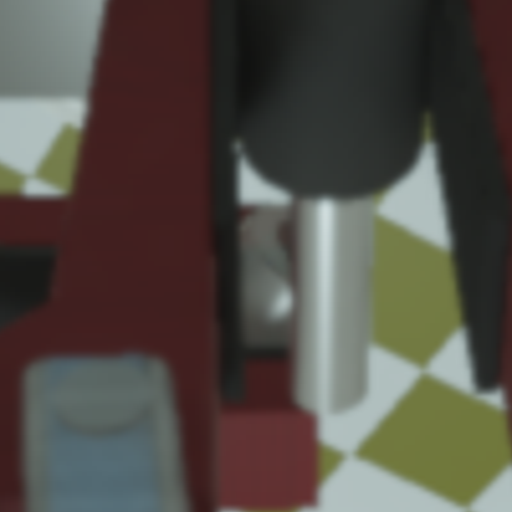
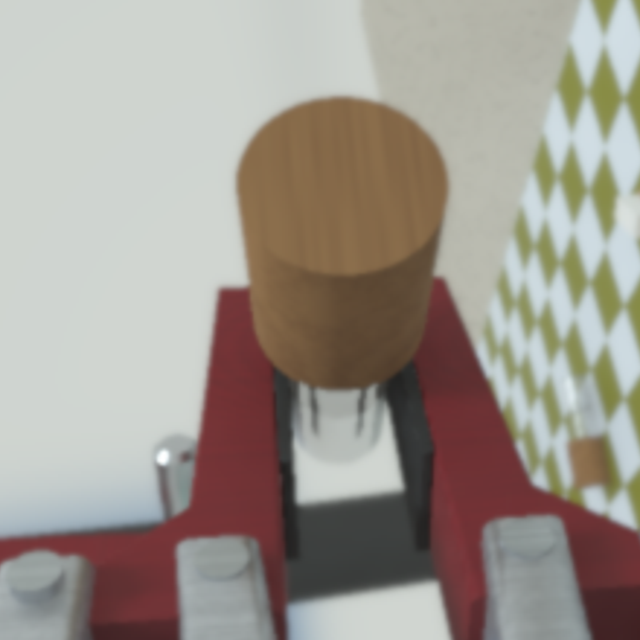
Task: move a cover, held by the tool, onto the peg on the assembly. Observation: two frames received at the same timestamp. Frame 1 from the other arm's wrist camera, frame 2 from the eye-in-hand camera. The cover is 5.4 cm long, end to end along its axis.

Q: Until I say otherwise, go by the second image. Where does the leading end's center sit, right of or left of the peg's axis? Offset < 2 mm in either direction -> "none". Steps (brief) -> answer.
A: Leading end at (337, 422), peg at (175, 443)
Gap along the axis ≈ 3.6 mm
Pushed straight on, it lands at (337, 443)
Its miss has a component of 161.4 px right
Scale that way ≈ 7.35 px/mm
Offset = 161.4 / 7.35 = 22.0 mm
Answer: right

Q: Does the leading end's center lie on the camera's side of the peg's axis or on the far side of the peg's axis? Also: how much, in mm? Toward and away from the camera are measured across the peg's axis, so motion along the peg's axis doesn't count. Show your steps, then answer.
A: The second image: leading end at (337, 422), peg at (175, 443)
The first image: leading end at (308, 246), peg at (329, 393)
Let g be the gap along the axis, d the offset away from the second image's camera, and s the offset to the right in the second image
s ≈ 21.9 mm
In the second image it looks -0.2 mm out along the axis: 0.8 g + 0.6 d - 0.06 s = -0.2
In the first image it looks -2.1 mm across the axis (right is positive): 1.0 d + 0.04 s = -2.1
Solving: g = 3.6 mm, d = -3.0 mm
Answer: 3.0 mm to the camera's side

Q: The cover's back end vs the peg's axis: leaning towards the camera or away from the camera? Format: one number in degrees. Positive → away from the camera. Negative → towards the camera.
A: -31
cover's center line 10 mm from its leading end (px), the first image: (255, 313)
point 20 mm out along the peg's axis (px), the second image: (158, 317)
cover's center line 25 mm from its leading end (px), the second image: (339, 337)
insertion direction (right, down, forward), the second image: [0.01, 0.80, 0.60]
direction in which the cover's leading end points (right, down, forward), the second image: [-0.02, 0.38, 0.92]
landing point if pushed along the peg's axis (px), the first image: (308, 218)

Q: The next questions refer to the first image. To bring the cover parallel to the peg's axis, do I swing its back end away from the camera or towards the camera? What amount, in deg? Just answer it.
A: 1 degree away

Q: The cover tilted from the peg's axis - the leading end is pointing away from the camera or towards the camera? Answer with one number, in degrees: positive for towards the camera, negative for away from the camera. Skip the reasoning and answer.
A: -1
